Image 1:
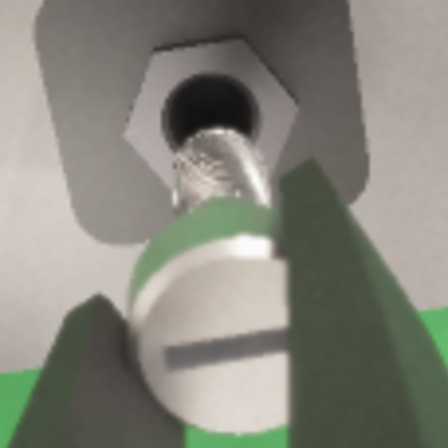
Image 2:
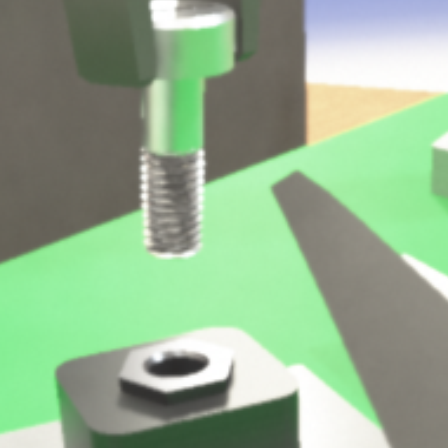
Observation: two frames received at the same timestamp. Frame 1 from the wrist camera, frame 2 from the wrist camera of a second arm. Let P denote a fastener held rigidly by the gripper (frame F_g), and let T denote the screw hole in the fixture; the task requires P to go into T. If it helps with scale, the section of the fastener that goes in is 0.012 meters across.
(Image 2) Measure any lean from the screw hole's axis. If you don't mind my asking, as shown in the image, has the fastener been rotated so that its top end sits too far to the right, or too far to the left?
Its top end sits 4° too far to the right.

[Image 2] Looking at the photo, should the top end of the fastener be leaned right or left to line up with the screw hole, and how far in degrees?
Left, 4°

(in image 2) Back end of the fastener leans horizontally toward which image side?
Right

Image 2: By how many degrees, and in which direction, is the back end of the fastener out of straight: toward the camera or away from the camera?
3°, toward the camera

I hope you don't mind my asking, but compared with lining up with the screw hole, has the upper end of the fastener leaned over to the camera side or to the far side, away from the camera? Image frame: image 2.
Camera side

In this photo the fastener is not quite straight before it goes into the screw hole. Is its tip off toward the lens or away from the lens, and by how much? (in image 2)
Away from the lens, 3°

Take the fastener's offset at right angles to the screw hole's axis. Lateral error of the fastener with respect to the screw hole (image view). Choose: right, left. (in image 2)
Right

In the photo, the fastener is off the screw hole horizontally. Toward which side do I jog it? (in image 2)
The left side

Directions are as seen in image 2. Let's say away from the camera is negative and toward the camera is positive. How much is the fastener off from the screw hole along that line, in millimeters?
-1.1 mm
